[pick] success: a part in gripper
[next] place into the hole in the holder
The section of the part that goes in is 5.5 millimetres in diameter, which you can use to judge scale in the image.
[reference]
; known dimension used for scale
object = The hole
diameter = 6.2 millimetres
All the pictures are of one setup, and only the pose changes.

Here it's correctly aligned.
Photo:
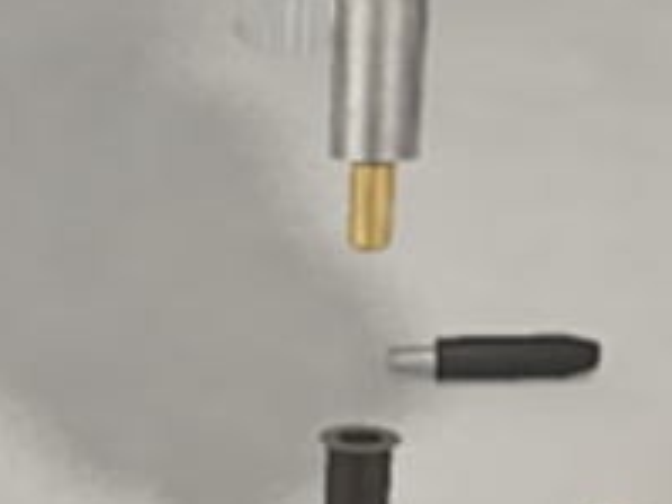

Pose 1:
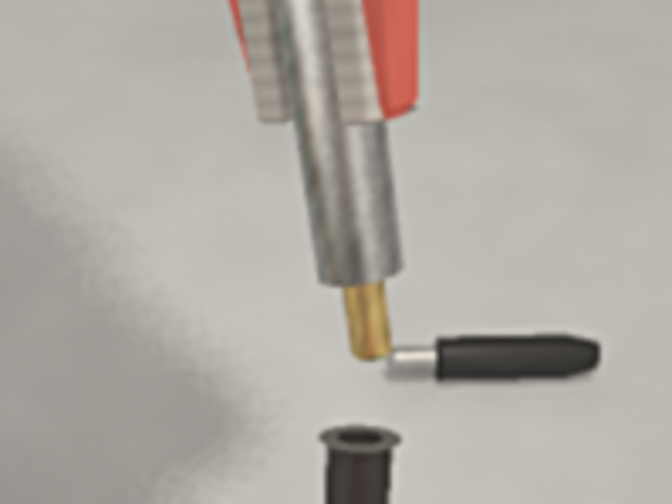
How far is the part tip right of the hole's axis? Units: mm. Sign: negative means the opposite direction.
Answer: 1.1
